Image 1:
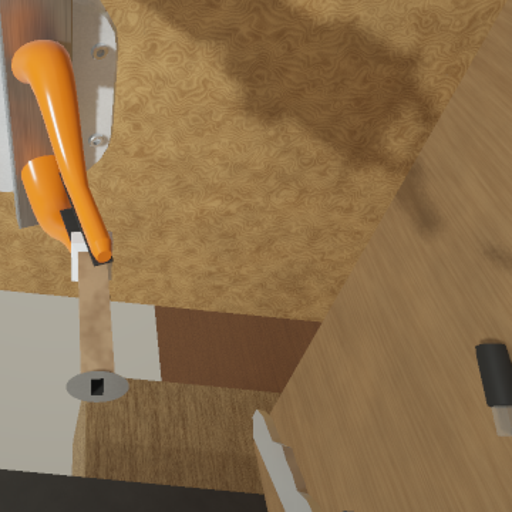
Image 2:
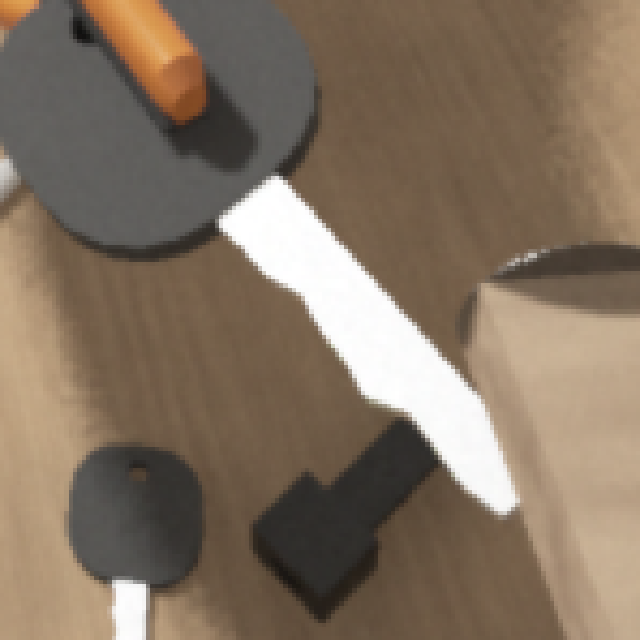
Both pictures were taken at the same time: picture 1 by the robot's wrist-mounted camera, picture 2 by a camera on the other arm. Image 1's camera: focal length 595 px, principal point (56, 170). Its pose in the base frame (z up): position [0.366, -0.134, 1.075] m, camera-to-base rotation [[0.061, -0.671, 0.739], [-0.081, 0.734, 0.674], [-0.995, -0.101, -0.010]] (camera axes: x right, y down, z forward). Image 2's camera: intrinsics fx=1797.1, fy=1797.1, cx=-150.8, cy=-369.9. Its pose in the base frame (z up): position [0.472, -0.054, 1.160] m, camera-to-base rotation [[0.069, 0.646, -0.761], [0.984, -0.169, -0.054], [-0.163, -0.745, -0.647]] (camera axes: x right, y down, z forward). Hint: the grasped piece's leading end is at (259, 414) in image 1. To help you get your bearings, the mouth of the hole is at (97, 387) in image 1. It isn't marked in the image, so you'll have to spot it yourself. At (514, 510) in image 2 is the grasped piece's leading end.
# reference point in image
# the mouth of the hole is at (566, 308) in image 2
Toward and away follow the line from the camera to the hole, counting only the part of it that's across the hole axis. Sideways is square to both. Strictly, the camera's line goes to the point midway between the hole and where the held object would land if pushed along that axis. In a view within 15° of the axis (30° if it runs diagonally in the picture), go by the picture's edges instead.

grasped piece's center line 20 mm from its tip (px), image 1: (299, 500)
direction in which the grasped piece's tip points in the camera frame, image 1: [0.00, -0.30, 0.96]
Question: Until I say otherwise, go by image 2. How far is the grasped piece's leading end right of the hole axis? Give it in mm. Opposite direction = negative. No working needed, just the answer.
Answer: -7.2
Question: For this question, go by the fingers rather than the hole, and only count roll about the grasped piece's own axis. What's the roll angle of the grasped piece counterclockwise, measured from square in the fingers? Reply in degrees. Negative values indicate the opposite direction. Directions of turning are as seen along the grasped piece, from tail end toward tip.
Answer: -19
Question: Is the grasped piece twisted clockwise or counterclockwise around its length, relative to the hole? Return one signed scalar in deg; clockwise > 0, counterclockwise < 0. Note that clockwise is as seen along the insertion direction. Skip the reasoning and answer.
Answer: 19
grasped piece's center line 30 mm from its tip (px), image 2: (232, 187)
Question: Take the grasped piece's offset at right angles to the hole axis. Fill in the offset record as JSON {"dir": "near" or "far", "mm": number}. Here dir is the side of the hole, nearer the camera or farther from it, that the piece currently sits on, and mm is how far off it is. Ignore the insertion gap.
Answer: {"dir": "far", "mm": 30.3}
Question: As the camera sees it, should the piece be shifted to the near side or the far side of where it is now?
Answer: the near side
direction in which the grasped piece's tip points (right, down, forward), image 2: [0.48, 0.50, -0.72]
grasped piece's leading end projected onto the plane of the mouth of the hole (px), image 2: (535, 568)
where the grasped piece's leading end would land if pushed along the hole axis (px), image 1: (254, 395)
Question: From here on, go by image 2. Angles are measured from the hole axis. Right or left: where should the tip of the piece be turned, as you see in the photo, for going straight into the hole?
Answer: left
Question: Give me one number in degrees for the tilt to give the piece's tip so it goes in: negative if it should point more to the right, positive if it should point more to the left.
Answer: +24°
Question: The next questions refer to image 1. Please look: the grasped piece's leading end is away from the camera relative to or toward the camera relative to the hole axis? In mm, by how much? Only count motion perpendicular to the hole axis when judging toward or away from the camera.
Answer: away, 9.0 mm
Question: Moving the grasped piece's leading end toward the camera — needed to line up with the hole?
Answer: yes
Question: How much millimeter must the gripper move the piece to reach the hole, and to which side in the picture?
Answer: 29.7 mm to the left
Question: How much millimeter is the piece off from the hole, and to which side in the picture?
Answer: 29.7 mm to the right
